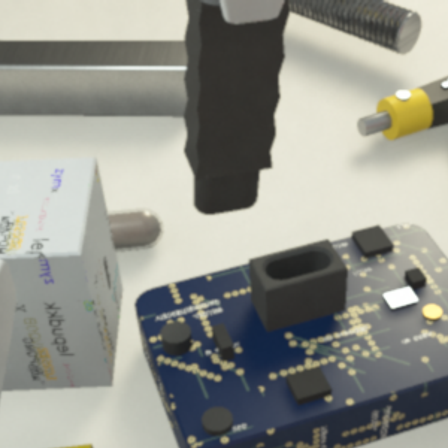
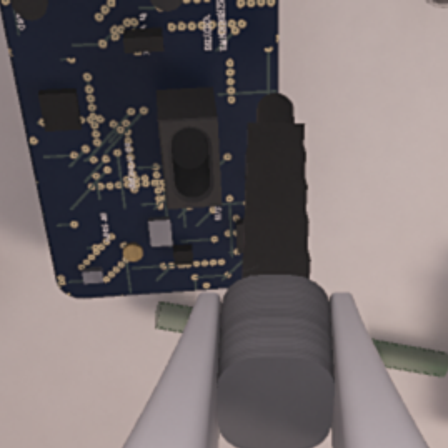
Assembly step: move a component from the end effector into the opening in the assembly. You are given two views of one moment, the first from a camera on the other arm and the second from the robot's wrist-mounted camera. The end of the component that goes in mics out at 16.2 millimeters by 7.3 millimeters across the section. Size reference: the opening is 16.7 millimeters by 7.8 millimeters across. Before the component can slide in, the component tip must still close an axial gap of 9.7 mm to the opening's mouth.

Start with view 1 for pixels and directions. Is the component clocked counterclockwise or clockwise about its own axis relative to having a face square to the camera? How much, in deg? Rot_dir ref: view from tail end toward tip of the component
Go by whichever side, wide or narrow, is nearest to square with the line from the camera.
19° counterclockwise
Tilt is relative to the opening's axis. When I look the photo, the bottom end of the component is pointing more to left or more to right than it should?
left
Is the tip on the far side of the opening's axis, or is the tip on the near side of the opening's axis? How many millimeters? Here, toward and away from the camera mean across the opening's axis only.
12 mm to the far side
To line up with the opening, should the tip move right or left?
right
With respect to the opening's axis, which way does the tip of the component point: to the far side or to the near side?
far side
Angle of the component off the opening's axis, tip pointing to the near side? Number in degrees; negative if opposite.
-5
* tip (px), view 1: (225, 202)
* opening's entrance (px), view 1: (298, 262)
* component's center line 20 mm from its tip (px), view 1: (229, 136)
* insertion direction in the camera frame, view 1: [0.02, 0.67, 0.74]
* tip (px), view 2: (274, 128)
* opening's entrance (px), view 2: (191, 165)
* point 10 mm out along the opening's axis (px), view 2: (193, 189)
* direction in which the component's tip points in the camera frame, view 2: [0.00, -0.74, 0.67]
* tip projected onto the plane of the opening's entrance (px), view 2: (269, 106)
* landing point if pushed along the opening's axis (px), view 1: (227, 233)
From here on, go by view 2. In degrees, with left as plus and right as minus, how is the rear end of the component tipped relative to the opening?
+7°
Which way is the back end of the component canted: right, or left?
It's canted left.
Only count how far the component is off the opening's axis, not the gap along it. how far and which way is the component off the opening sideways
18 mm right
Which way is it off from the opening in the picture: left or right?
Right
